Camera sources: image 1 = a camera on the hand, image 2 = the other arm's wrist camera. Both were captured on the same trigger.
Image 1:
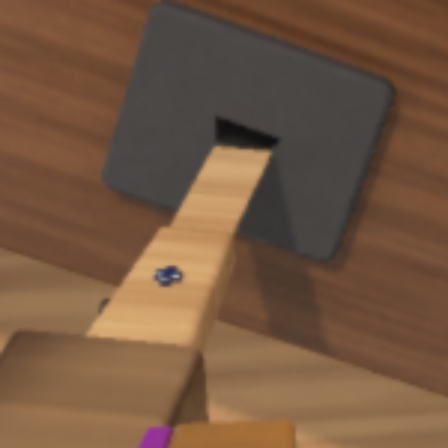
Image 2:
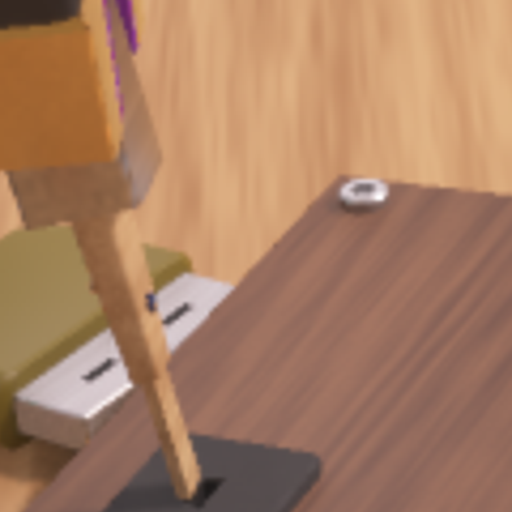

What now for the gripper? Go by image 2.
Tilt the held workpiece's rear end 9° right and 5° toward the camera, pivoting on its tip. Roll it 17° clockwise, as seen from its rear end. Move the held workpiece 1 mm right. Then slide it straight in.
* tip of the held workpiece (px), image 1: [243, 156]
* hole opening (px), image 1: [244, 139]
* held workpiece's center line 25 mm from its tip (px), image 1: [124, 389]
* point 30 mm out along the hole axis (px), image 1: [117, 340]
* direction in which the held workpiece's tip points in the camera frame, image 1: [0.06, -0.50, 0.86]
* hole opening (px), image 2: [202, 492]
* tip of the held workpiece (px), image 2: [188, 488]
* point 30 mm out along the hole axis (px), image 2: [161, 158]
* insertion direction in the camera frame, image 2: [0.13, 0.79, 0.60]
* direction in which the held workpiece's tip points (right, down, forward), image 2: [0.30, 0.81, 0.50]
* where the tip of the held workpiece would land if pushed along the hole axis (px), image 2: [189, 492]
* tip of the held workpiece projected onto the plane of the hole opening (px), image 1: [244, 154]
